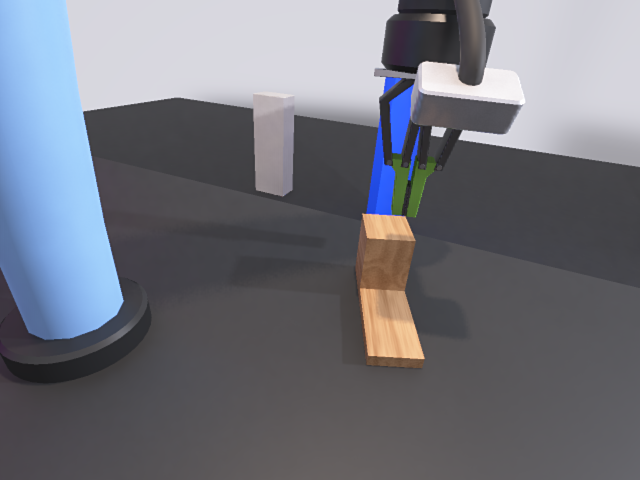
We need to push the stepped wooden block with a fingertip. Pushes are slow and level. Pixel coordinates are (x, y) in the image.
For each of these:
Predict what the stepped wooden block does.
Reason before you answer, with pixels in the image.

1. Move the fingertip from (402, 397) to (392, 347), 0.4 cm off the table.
Center of mass: (383, 268)
The line of the push goes through the center of mass.
That leaves almost no lever to turn it.
Answer: It slides along with almost no turn.
